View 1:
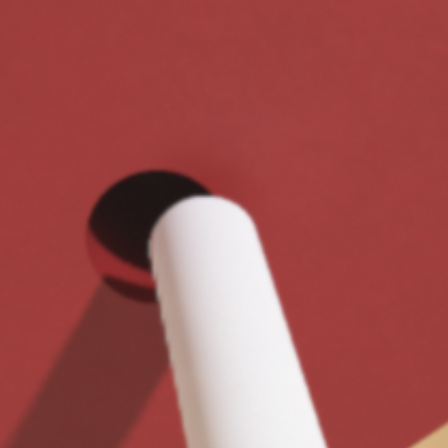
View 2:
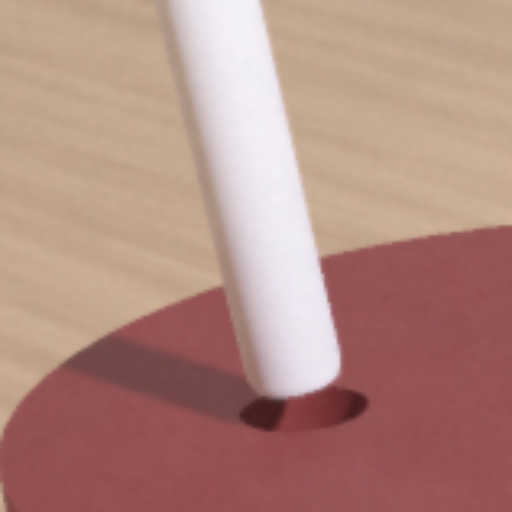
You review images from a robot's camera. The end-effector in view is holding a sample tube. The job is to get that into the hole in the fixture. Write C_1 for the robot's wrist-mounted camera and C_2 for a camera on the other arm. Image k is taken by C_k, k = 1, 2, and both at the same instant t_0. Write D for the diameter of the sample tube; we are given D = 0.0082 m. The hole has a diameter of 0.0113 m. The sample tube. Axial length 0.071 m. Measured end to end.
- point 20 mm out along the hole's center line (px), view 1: (160, 333)
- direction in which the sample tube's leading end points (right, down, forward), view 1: [-0.08, -0.46, 0.88]
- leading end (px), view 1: (202, 241)
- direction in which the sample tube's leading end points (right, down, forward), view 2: [0.19, 0.85, 0.50]
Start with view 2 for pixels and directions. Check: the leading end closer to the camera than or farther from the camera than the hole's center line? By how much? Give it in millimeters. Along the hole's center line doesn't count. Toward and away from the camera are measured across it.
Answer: closer, 4 mm
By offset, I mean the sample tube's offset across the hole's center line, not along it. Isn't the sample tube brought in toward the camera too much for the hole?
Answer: Yes
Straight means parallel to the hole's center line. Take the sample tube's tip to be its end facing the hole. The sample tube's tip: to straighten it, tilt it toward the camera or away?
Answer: Toward, by 2°.
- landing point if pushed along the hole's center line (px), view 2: (301, 423)
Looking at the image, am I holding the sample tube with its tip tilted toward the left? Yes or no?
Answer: No
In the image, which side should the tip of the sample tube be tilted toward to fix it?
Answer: Left
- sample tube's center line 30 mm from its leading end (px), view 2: (214, 37)
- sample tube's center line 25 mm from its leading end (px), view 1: (243, 399)
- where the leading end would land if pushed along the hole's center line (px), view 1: (200, 224)
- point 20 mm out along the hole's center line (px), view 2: (278, 185)
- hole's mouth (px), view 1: (157, 237)
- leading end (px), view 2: (296, 379)
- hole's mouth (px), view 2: (304, 409)
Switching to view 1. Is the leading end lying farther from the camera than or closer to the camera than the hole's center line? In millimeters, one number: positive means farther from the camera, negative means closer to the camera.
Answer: -1
